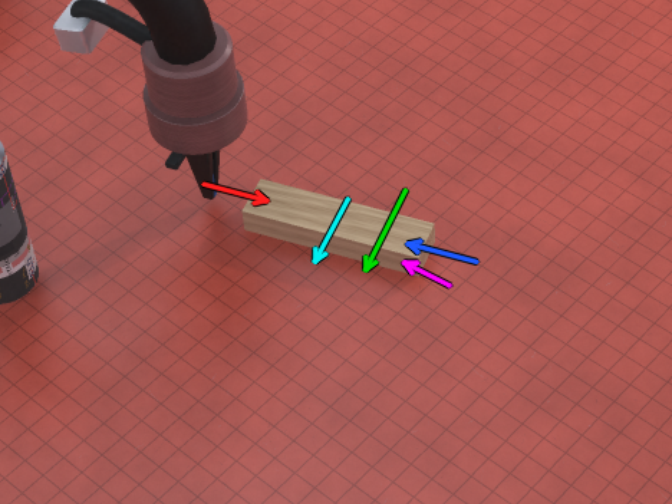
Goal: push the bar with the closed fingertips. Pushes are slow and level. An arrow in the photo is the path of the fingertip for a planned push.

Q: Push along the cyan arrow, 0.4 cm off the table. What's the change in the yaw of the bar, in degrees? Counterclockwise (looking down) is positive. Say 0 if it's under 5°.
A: 26
